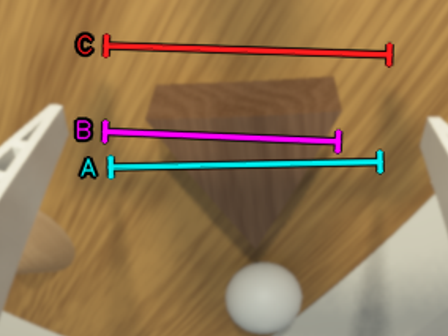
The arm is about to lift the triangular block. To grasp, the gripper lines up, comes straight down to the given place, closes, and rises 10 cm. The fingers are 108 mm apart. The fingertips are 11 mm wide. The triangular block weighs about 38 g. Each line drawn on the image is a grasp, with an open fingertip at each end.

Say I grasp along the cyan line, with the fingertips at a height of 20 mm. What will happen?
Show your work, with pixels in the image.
Open fingertips: (110, 167) and (380, 161)
Way in: clear.
The fingers overlap it by 3 mm from their tips.
Width at the pads: 49 mm
Once gripped, the pads press on it about 25° from head-on.
Weight: about 38 g
Center of mass: (248, 149), 2 mm horizontally from the middle of where it's gripped
The pads can hold that.
Answer: It's held firmly, and lifts cleanly.
